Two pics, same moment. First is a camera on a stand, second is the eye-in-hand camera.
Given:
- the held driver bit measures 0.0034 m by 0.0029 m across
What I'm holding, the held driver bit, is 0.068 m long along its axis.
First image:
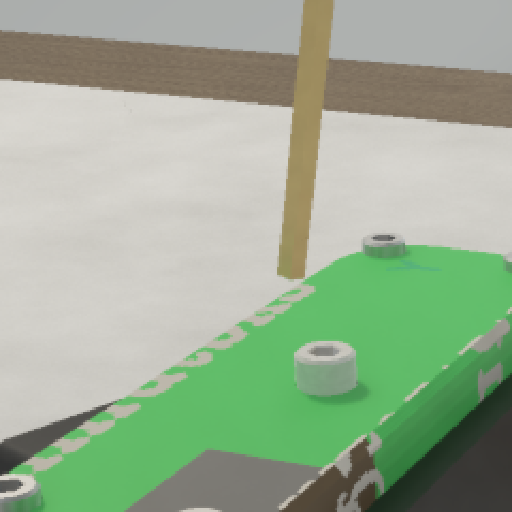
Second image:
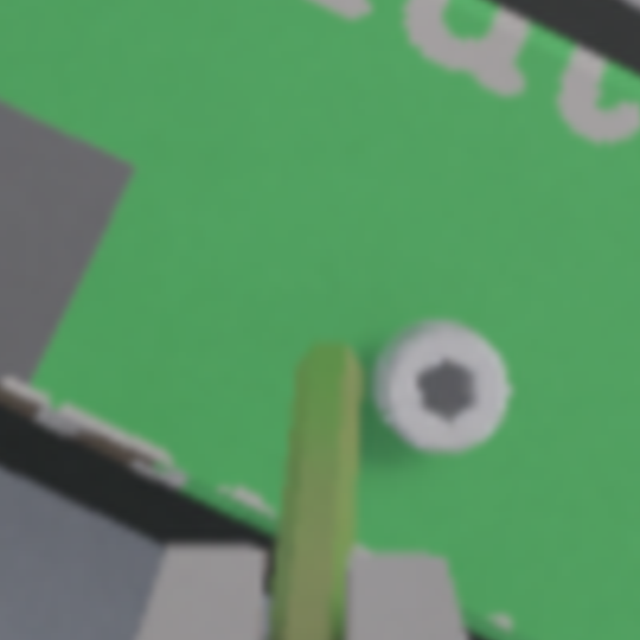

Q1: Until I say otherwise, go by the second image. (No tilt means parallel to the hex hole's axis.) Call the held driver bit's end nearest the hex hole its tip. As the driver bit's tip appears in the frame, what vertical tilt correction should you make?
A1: Tip tilted down
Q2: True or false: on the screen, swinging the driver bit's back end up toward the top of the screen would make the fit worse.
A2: False
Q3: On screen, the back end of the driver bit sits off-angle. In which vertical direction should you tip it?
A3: Up
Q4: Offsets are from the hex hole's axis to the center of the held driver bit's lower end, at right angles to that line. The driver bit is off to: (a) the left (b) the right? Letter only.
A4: a
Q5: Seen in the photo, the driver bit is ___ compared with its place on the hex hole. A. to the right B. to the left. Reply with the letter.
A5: B
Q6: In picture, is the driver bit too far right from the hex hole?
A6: No
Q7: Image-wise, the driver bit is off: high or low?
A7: High
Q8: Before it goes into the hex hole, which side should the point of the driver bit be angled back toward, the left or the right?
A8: It should be angled back toward the left.
